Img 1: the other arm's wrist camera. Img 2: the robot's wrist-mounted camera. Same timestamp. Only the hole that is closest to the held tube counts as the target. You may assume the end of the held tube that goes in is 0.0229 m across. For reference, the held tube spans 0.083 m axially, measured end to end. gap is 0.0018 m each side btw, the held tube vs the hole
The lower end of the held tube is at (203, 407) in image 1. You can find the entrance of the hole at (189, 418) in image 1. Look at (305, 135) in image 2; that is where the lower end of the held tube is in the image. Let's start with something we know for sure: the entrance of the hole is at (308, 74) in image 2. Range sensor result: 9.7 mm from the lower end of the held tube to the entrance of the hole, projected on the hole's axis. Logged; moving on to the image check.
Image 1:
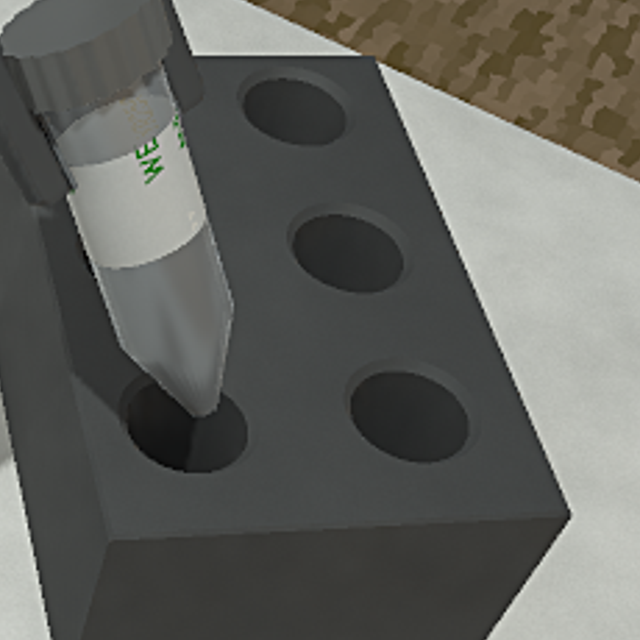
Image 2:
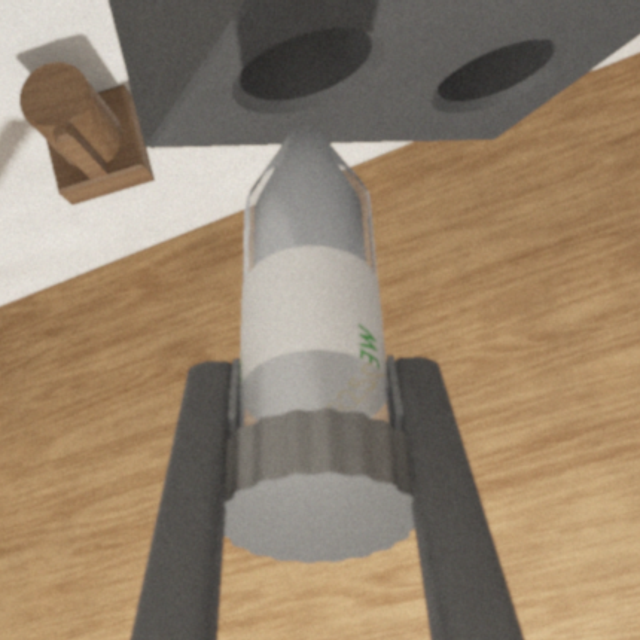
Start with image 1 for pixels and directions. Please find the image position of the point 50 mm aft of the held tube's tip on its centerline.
(131, 188)
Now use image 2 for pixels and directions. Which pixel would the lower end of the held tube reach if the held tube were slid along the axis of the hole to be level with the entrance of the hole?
(292, 90)
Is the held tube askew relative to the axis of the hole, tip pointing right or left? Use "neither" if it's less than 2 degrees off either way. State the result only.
Right
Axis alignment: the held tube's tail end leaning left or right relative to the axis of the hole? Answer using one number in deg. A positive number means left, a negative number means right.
9
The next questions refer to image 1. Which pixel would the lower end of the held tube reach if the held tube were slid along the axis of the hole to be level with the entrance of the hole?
(193, 439)
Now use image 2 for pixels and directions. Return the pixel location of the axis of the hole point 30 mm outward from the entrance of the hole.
(350, 219)
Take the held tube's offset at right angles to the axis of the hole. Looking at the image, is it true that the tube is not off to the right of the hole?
Yes
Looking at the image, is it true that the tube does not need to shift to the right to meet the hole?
No
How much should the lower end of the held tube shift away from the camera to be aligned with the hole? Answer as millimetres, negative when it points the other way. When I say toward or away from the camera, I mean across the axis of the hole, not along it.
-4
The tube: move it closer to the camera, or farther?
Closer
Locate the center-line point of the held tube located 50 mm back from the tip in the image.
(312, 336)
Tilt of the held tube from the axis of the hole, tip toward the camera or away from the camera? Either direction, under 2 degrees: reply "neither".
Away
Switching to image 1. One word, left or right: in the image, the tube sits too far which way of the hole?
right
